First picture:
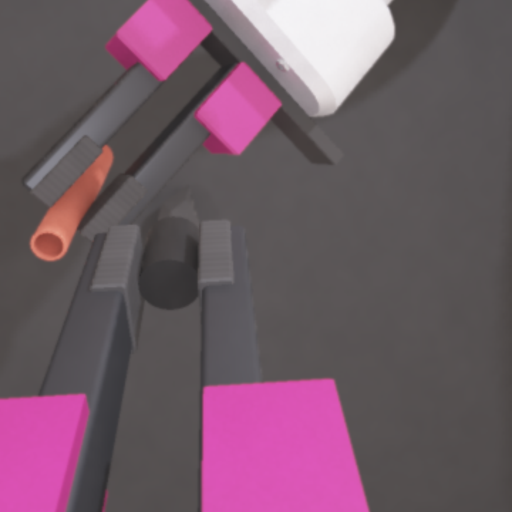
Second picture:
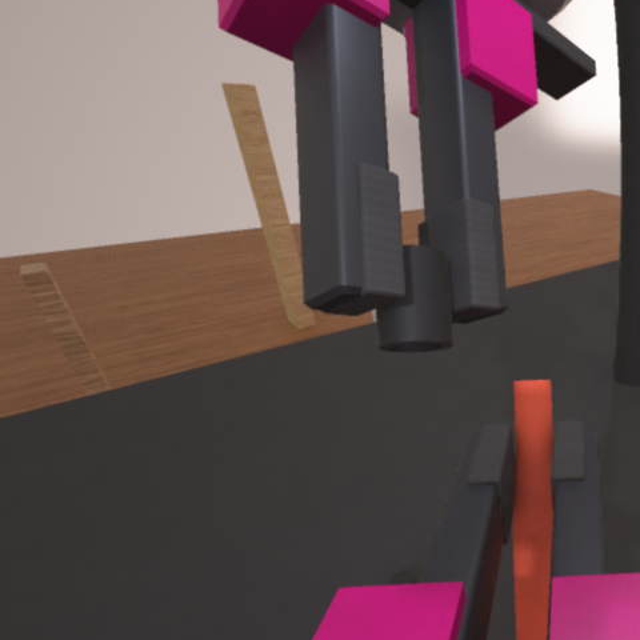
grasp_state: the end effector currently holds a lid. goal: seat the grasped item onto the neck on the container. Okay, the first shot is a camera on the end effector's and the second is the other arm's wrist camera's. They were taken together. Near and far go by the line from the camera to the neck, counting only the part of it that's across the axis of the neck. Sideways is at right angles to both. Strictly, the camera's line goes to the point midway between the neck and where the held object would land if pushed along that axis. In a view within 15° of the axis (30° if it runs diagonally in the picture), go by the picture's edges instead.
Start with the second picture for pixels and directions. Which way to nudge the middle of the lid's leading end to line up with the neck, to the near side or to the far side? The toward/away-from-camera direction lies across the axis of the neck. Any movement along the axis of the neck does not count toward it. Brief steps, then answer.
The second picture: leading end at [416, 347], neck at [532, 380]
The first picture: leading end at [174, 239], neck at [48, 245]
Let g be the gap along the axis, d the offset away from the second picture's camera, and s the offset to the right in the second picture
s ≈ -27.2 mm
In the second picture it looks 8.1 mm out along the axis: 1.0 g = 8.1
In the first picture it looks -15.3 mm out along the axis: 0.55 g + 0.83 d - 0.07 s = -15.3
Solving: g = 8.1 mm, d = -26.1 mm
Final answer: far side
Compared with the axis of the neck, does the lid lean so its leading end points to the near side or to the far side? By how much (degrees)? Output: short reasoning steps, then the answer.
If it were straight, the lid would be seen about 94° from end-on
It's seen about 98° from end-on
Its rear end leans 98 - 94 = 4° to the far side, so its leading end points to the near side
Final answer: near side, 4°
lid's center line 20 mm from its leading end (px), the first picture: [169, 285]
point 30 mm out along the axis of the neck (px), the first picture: [14, 308]
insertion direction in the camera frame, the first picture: [-0.06, -0.37, 0.93]
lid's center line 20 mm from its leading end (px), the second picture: [411, 257]
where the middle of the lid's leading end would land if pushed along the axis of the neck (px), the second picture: [418, 385]
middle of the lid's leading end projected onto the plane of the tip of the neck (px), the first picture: [175, 225]
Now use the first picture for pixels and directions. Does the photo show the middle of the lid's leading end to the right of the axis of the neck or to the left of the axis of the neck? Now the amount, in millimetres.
right, 33.3 mm
